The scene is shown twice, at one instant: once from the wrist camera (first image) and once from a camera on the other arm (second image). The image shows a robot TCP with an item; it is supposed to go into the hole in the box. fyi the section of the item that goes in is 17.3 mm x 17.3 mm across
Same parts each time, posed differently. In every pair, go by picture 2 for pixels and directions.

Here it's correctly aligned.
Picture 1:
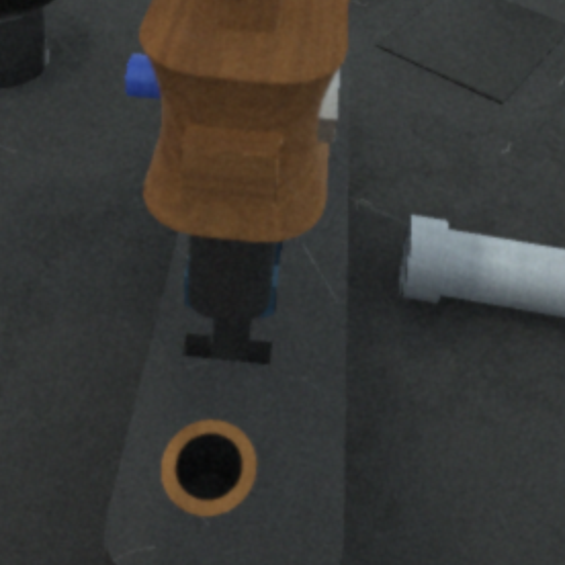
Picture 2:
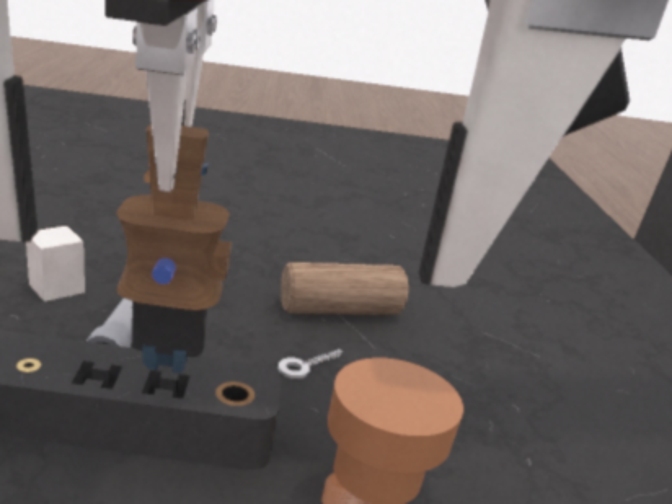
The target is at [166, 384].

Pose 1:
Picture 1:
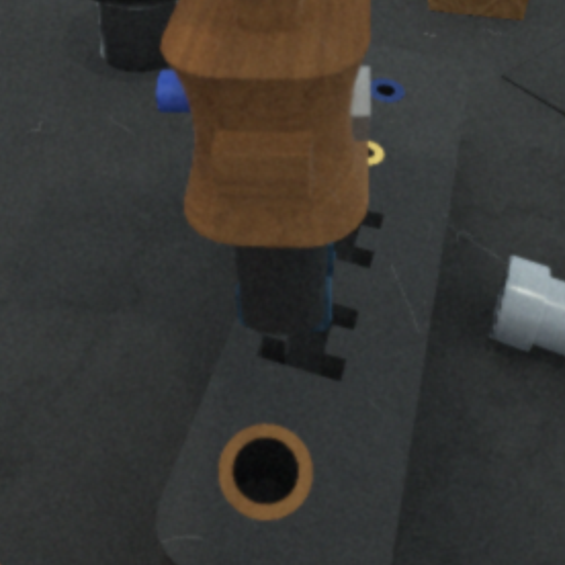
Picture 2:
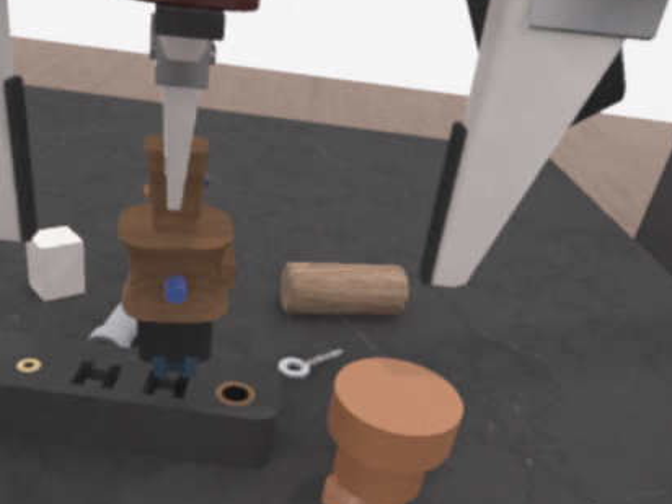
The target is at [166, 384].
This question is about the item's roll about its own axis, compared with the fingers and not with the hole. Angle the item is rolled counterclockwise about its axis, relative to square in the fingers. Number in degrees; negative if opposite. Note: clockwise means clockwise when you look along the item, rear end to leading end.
-1
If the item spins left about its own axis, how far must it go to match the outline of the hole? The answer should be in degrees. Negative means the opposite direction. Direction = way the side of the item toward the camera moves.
11
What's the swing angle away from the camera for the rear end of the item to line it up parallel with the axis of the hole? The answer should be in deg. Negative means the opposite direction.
7
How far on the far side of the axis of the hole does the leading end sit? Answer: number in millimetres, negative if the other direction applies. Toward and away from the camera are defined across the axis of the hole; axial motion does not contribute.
-5
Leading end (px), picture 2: [174, 367]

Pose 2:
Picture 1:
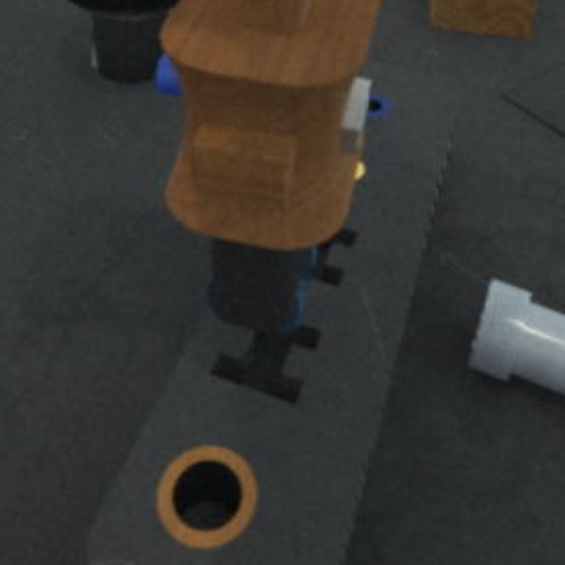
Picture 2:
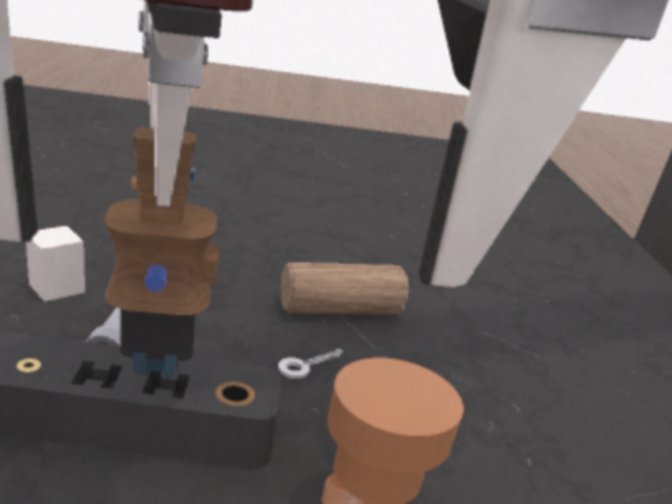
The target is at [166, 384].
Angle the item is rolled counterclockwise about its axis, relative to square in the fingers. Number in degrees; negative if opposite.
-9
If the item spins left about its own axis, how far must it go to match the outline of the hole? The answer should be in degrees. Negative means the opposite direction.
6
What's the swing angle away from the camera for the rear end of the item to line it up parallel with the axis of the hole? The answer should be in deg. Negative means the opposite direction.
1
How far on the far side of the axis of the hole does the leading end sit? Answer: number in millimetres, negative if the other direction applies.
-2
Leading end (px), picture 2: [156, 366]

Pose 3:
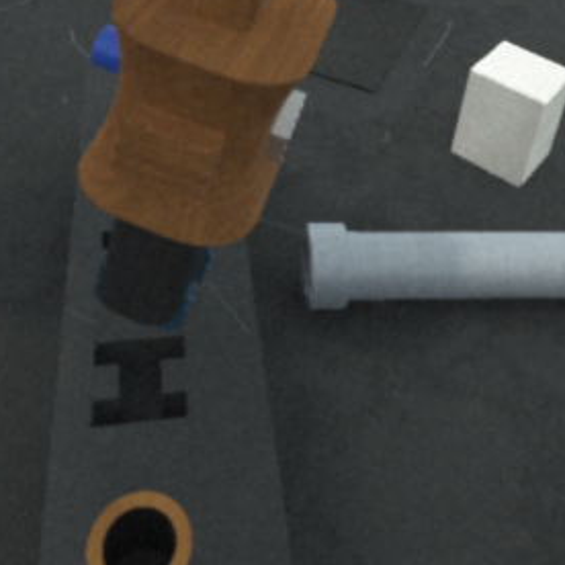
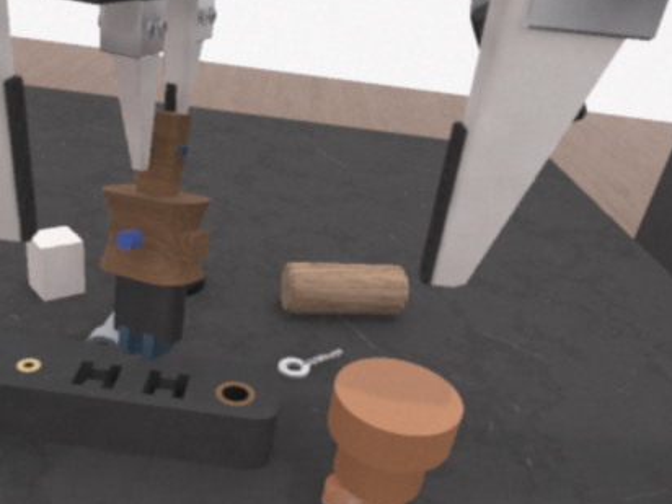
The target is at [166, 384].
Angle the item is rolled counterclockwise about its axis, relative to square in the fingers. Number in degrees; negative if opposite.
-10
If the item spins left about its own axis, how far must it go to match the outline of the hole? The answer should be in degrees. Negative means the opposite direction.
-23
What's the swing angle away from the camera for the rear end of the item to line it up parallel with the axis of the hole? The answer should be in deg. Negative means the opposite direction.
-12
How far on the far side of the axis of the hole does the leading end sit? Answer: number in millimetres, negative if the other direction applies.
4
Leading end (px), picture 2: [146, 352]

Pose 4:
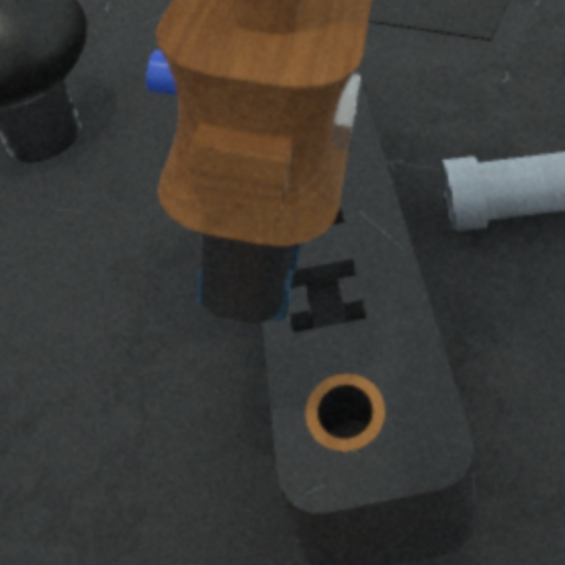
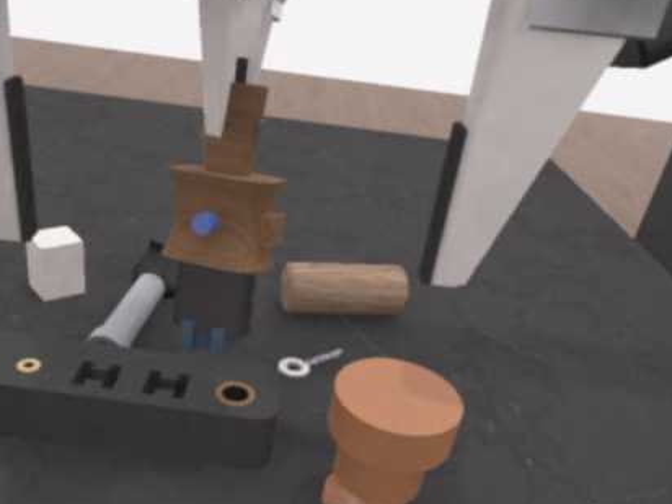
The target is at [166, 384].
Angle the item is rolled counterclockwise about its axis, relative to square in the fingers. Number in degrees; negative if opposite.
-5
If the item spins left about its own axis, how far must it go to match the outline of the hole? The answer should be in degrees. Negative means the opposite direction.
-16
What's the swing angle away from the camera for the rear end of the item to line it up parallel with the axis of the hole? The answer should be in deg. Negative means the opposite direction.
-13
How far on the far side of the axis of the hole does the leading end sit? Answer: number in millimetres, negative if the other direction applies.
-17
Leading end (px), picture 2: [208, 348]

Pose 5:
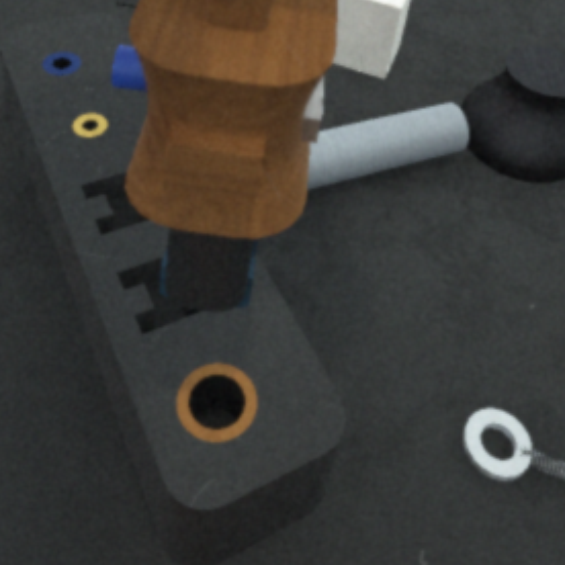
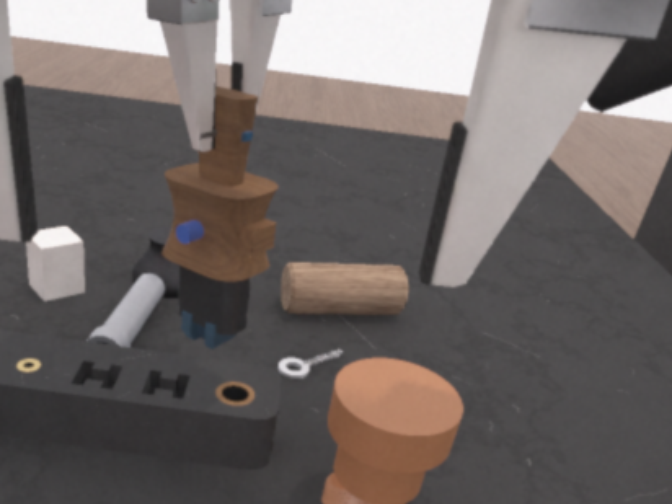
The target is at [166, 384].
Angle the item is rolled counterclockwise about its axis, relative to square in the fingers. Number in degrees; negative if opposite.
0
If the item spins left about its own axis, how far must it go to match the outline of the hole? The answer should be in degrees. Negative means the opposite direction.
-33
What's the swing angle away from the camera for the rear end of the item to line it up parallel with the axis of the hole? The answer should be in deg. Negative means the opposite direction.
-2
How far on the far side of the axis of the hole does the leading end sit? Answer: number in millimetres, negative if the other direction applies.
0
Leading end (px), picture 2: [210, 337]
